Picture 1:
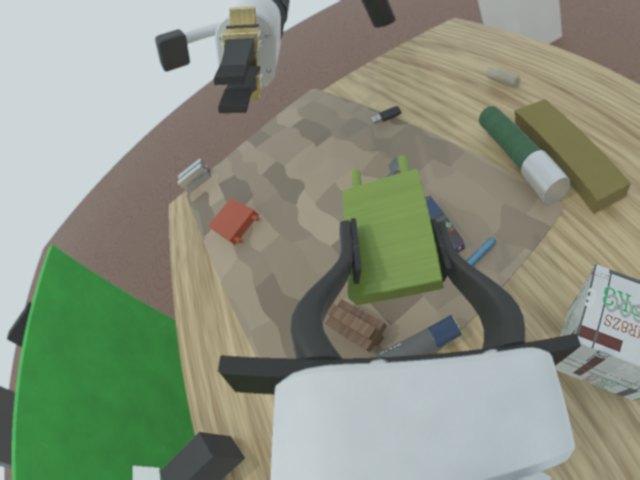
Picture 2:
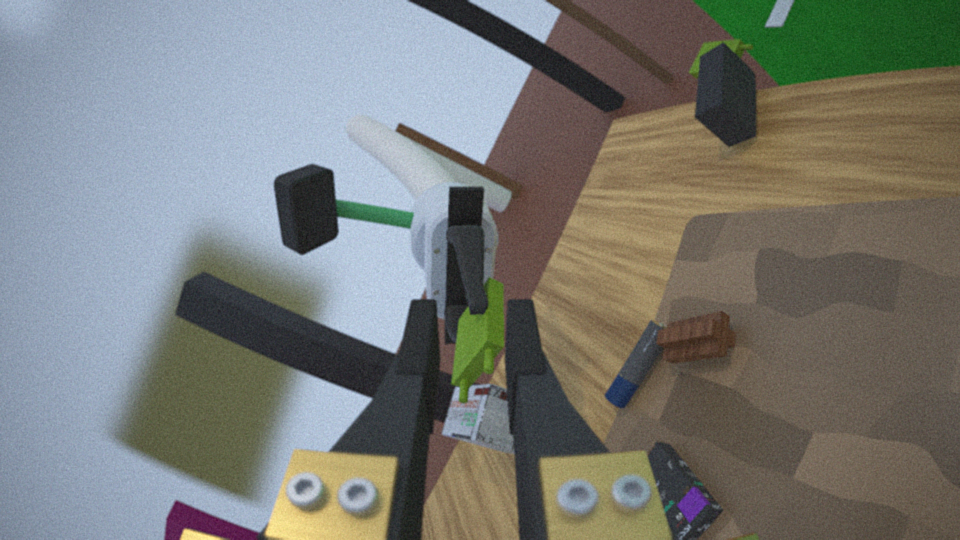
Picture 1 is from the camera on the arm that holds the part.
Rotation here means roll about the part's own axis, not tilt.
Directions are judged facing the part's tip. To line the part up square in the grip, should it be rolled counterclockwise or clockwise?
Counterclockwise

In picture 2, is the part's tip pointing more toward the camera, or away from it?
Toward
